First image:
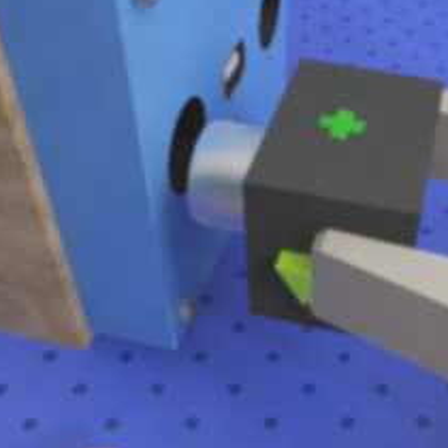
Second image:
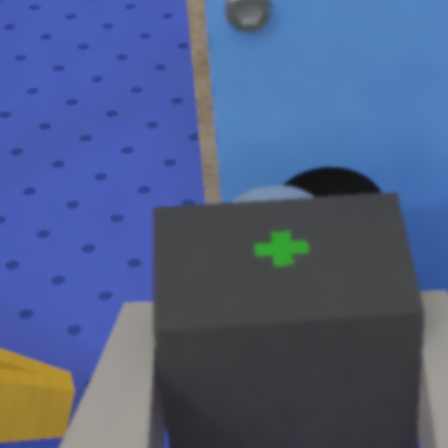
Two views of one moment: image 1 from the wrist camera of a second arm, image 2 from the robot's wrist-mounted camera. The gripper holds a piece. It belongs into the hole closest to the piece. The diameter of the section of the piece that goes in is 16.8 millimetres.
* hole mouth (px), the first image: (188, 146)
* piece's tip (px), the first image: (206, 171)
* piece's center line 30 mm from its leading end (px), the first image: (389, 205)
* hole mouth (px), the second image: (327, 215)
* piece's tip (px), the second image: (274, 231)
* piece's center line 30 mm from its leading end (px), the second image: (290, 379)
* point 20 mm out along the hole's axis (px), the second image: (340, 306)
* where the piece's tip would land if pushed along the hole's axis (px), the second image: (272, 204)
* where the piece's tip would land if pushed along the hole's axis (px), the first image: (168, 163)
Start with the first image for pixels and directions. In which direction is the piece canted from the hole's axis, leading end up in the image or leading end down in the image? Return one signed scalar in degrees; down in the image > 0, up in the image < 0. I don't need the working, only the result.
+1.1
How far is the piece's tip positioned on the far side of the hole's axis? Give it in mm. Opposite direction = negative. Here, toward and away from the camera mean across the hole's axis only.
-8
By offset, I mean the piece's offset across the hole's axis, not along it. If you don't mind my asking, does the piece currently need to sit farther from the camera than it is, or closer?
farther
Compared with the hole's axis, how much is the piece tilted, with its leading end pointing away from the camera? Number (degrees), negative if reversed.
+0.2
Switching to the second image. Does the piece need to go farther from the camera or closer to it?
Farther from the camera, by 3 mm.
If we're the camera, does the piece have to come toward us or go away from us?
away from us
